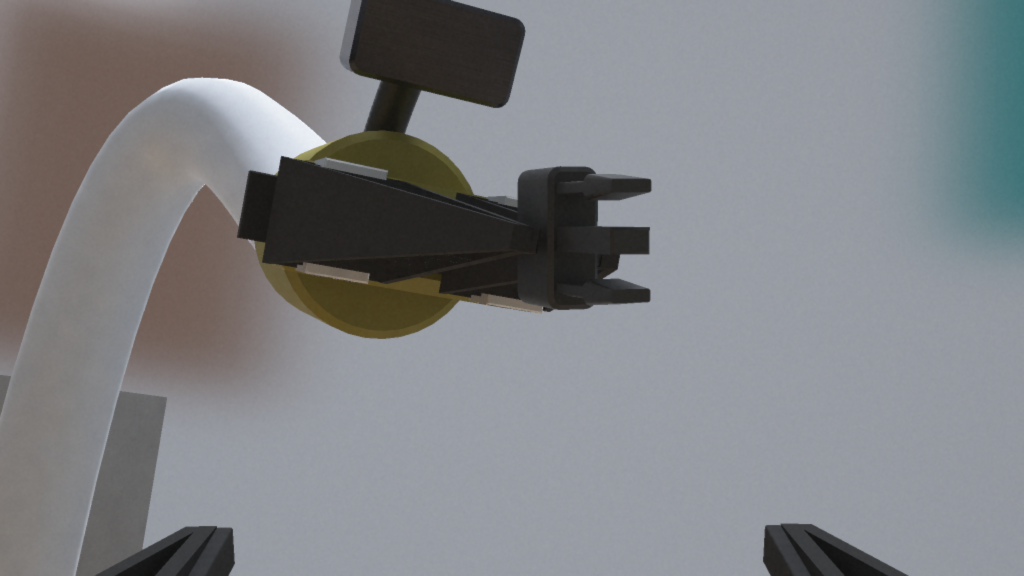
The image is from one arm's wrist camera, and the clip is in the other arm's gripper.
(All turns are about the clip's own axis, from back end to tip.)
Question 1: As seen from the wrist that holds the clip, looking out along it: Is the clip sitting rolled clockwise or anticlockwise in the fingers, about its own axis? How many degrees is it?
Clockwise, 10.8°
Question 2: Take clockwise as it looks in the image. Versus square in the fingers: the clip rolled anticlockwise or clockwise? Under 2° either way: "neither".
Anticlockwise
